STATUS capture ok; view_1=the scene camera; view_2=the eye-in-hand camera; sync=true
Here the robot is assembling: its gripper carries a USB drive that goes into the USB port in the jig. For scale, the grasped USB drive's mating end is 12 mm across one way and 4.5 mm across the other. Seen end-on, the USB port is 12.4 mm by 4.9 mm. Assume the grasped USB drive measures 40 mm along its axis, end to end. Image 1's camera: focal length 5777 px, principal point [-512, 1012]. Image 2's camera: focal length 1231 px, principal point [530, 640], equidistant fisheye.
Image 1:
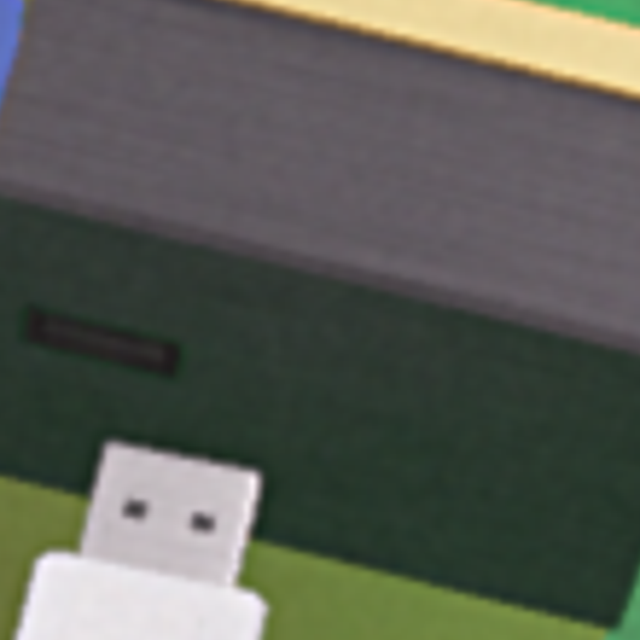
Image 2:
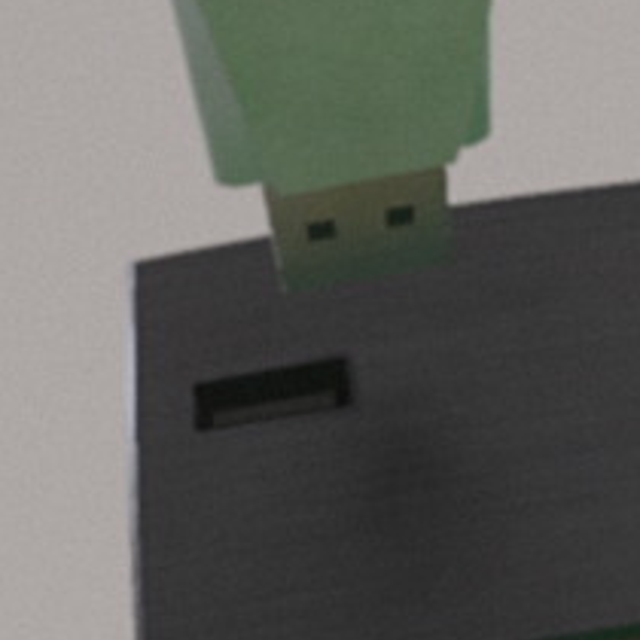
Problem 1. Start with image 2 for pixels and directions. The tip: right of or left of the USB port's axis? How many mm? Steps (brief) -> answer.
Tip at [364, 258], USB port at [270, 394]
Gap along the axis ≈ 11.3 mm
Pushed straight in, it lands at [380, 351]
Its miss has a component of 116.8 px right
Scale that way ≈ 12.84 px/mm
Offset = 116.8 / 12.84 = 9.1 mm
Final answer: 9.1 mm right
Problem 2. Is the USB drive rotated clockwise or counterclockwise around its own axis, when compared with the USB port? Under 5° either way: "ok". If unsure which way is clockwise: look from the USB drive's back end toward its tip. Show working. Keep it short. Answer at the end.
Across its tip, its midline runs from [280, 274] to [447, 244]
Matched to the USB port, that would run from [280, 271] to [447, 246]
So it's rolled about 3° counterclockwise
Final answer: ok
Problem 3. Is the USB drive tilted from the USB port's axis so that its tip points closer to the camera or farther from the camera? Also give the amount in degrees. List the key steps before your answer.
Tip at [364, 258]
10 mm back along its center line: [350, 154]
If it were straight, that would be at [346, 159]
The difference has a component of 5.0 px farther from the camera
At about 10.45 px/mm, that's 5.0 / 10.45 = 0.5 mm
Its back end leans asin(0.5 / 10) = 3° that way, so its tip points closer to the camera
Final answer: 3° closer
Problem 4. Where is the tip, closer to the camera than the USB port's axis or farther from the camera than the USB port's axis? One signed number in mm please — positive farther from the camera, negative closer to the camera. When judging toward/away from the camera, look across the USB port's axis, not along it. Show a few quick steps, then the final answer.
Image 2: tip at [364, 258], USB port at [270, 394]
Image 1: tip at [181, 473], USB port at [102, 342]
Let g be the gap along the axis, d the offset away from image 2's camera, and s the offset to the right in image 2
s ≈ 9.1 mm
In image 2 it looks 7.2 mm out along the axis: 0.59 g + 0.8 d - 0.06 s = 7.2
In image 1 it looks 8.1 mm out along the axis: 0.85 g - 0.53 d - 0.08 s = 8.1
Solving: g = 11.2 mm, d = 1.4 mm
Final answer: 1.4
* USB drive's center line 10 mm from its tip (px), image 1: [155, 577]
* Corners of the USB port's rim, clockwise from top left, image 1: [29, 306], [182, 345], [175, 377], [23, 339]
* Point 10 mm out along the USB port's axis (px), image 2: [245, 315]
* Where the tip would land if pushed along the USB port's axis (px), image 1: [215, 354]
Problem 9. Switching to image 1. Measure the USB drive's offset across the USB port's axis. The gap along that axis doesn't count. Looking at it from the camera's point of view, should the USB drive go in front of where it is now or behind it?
behind
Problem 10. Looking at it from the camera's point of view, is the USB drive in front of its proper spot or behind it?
front
